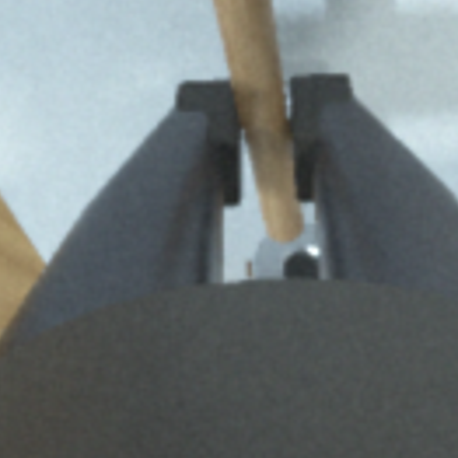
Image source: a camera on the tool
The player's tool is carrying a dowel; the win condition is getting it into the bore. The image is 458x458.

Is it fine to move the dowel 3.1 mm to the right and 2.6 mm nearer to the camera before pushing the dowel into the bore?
No. Tilt the dowel's tail end 3 deg to the right, pivoting on its leading end. Then make that move, and guide it straight in.
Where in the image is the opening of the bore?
(302,267)
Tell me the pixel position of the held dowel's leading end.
(284,224)
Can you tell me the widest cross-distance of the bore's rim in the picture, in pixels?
40 px
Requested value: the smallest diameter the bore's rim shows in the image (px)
37 px
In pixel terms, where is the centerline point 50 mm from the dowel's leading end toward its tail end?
(253,60)
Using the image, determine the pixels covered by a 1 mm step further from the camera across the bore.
4.9
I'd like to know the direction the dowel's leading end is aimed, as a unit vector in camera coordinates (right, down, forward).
[0.07, 0.48, 0.88]
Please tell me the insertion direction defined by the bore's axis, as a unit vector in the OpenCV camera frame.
[0.01, 0.48, 0.88]
